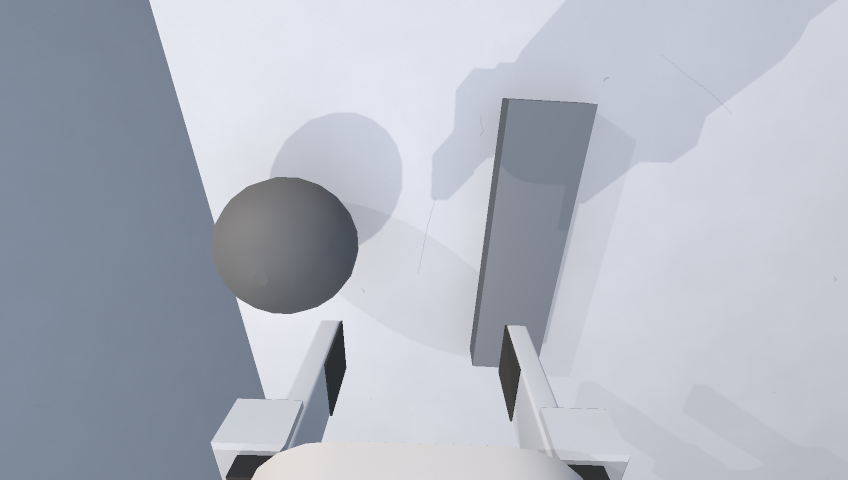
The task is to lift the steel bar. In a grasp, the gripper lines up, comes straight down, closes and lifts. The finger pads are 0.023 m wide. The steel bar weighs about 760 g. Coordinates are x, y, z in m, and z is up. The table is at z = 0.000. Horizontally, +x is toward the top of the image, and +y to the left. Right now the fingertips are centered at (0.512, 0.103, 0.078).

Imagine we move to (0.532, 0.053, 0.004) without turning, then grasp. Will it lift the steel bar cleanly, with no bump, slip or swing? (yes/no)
yes

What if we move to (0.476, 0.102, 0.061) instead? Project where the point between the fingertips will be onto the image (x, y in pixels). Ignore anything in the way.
(425, 384)

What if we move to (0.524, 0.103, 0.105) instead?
(421, 374)
